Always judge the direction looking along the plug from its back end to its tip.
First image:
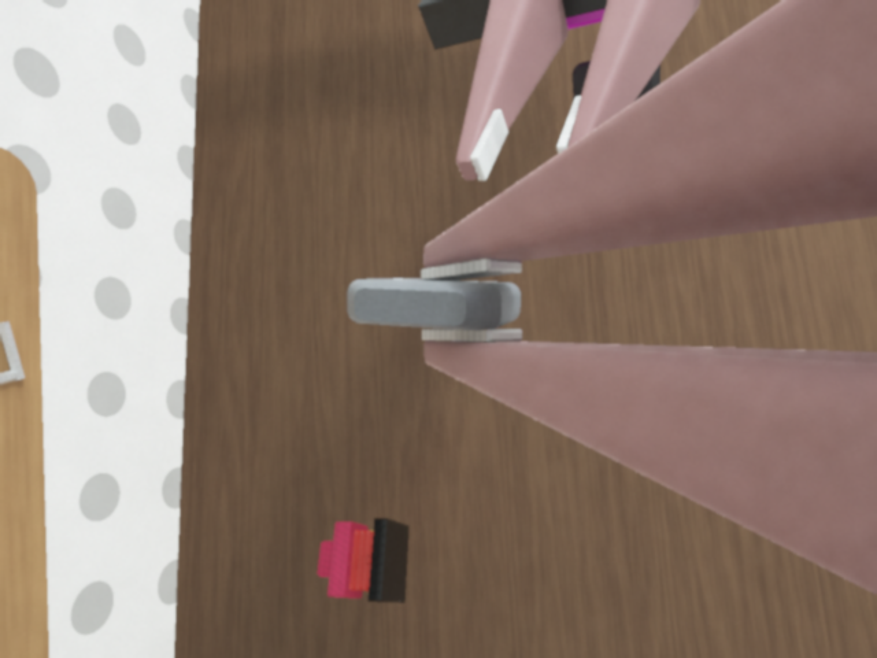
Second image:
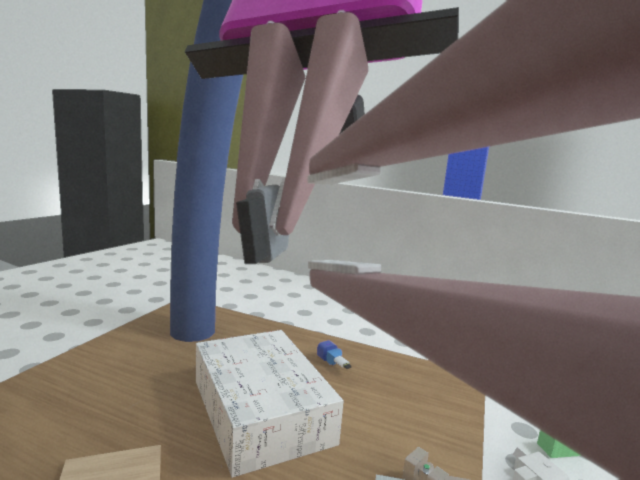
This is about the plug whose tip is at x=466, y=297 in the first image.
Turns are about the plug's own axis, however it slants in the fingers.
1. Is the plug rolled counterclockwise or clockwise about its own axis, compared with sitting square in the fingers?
clockwise

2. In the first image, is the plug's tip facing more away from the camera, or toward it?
away

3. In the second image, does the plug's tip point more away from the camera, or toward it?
toward
